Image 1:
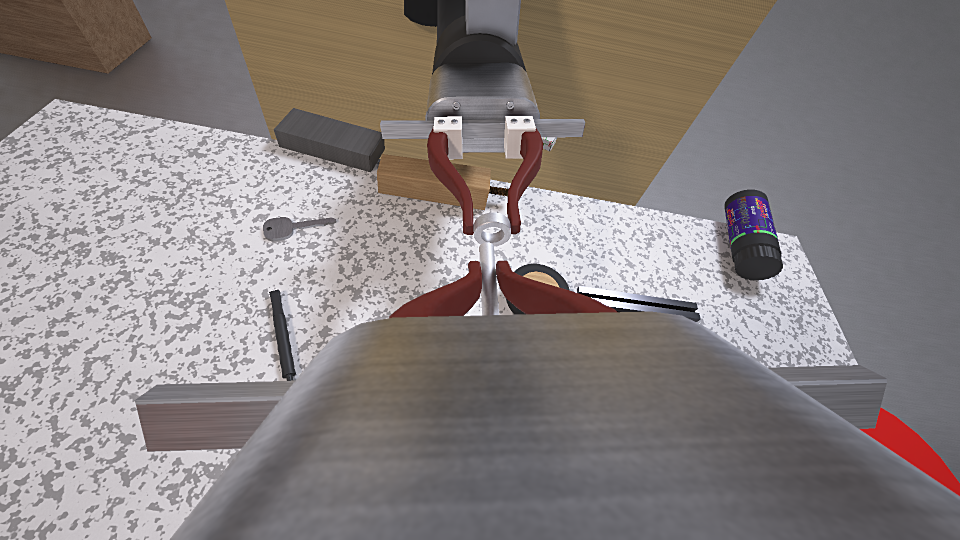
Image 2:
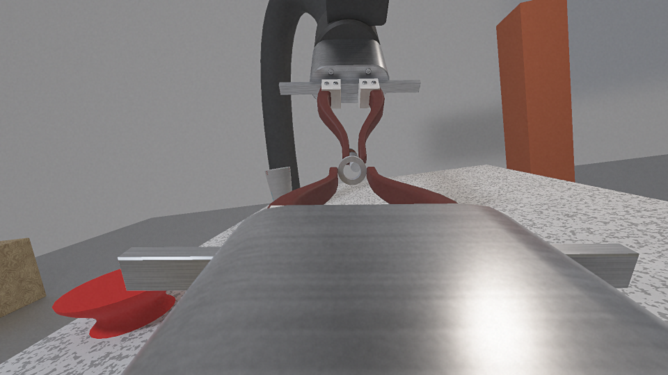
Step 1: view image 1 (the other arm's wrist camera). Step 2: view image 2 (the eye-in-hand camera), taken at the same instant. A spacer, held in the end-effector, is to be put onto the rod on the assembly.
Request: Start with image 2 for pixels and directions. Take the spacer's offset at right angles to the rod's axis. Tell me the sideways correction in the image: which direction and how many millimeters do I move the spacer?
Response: Right, 3.2 mm
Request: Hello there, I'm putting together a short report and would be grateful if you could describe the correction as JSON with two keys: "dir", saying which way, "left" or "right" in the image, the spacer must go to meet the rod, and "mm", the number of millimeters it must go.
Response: {"dir": "right", "mm": 3.2}
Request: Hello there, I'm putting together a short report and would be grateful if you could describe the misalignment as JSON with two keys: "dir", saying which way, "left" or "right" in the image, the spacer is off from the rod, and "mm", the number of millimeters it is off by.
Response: {"dir": "left", "mm": 3.2}
